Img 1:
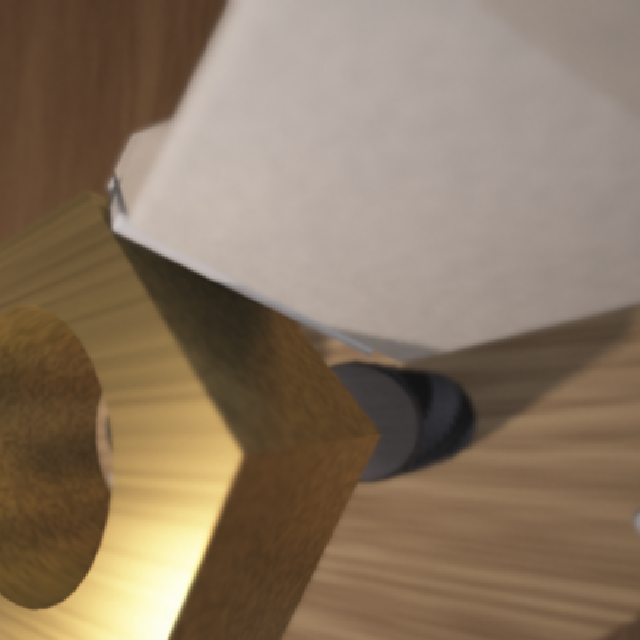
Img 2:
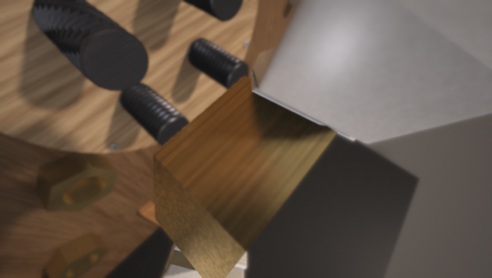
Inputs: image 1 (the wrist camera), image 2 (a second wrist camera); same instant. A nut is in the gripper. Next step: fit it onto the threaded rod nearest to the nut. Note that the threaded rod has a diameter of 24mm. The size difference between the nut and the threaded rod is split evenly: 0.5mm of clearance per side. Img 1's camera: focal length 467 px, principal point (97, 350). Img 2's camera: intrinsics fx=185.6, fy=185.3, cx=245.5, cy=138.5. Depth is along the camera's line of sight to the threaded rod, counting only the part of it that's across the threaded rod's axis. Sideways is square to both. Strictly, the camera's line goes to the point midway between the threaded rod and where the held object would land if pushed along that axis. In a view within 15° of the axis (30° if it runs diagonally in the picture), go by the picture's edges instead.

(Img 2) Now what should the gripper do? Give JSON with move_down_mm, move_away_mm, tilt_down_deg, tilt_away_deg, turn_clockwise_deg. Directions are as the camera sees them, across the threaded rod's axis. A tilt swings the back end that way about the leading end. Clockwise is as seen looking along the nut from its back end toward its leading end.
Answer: {"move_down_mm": -0.3, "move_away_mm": 0.2, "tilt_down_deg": 0, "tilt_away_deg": 0, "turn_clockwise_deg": 0}
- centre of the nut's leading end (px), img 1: (168, 436)
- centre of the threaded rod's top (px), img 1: (351, 421)
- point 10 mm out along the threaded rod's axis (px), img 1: (329, 423)
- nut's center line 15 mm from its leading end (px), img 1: (63, 445)
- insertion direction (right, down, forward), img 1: [0.75, 0.07, 0.66]
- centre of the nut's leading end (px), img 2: (221, 152)
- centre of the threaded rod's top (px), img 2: (119, 63)
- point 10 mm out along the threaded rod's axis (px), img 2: (134, 76)
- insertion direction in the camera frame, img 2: [-0.74, -0.58, 0.34]
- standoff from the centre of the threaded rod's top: 0.054 m
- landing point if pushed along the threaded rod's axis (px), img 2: (118, 64)
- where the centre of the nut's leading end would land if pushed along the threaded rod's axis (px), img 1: (353, 422)
